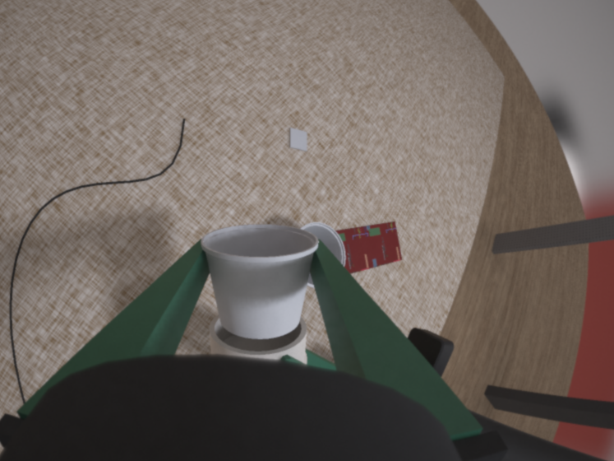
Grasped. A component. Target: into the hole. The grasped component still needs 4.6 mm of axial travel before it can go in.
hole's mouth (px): [258, 326]
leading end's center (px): [259, 316]
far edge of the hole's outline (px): [258, 305]
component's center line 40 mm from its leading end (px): [259, 241]
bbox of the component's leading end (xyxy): [219, 298, 299, 338]
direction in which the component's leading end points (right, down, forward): [0.00, 0.94, 0.33]
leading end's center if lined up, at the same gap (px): [258, 318]
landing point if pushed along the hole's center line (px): [259, 324]
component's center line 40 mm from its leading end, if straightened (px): [259, 241]
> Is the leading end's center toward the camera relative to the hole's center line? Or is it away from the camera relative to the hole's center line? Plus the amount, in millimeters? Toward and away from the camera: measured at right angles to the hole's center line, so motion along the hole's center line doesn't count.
away, 2 mm
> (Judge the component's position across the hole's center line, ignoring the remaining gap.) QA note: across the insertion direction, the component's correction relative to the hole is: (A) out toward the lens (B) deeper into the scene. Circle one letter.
A
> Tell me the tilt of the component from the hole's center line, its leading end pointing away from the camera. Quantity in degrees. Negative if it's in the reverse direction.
+0.1
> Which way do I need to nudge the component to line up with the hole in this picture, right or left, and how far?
Left, 1 mm
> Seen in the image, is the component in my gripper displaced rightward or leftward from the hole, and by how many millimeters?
Rightward, 1 mm
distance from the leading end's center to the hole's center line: 2 mm
